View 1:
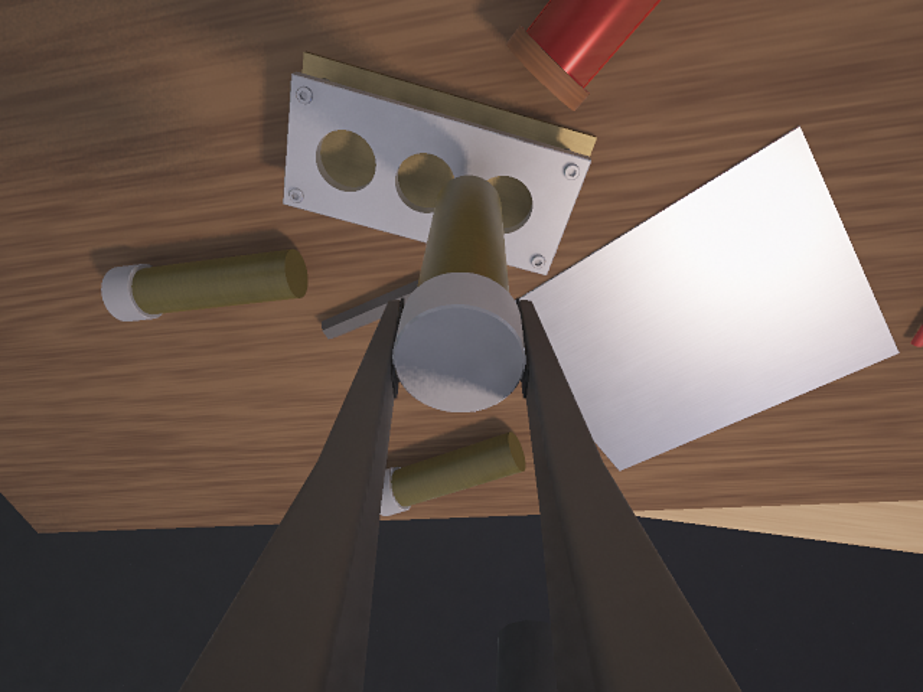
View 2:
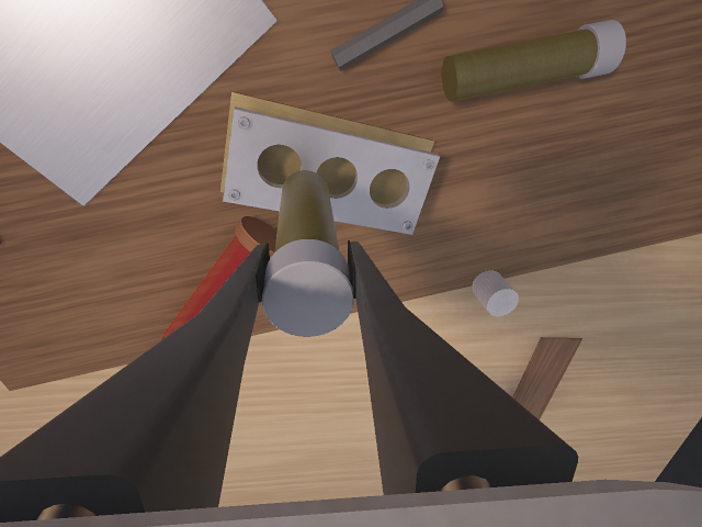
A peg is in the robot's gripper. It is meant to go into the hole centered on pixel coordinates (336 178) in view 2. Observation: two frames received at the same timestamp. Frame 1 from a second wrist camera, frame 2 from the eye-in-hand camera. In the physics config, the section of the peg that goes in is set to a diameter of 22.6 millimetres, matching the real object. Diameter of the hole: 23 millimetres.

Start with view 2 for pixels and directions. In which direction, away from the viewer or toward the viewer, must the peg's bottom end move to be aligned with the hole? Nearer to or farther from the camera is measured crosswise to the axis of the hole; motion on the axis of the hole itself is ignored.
away

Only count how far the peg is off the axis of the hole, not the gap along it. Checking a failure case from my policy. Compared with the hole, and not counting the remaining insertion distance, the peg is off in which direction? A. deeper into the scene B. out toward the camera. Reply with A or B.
B

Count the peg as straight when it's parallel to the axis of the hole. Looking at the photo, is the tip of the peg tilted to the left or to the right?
To the right.

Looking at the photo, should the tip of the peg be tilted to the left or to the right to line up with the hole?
To the left.
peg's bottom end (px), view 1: (468, 208)
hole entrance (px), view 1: (425, 184)
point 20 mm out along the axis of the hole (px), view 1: (417, 201)
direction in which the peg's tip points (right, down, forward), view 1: [0.03, -0.55, 0.84]
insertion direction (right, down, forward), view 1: [0.08, -0.55, 0.83]
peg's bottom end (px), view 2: (305, 193)
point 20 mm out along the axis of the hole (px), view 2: (341, 190)
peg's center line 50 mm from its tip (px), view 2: (306, 239)
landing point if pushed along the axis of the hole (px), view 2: (302, 178)
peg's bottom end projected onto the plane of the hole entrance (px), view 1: (472, 187)
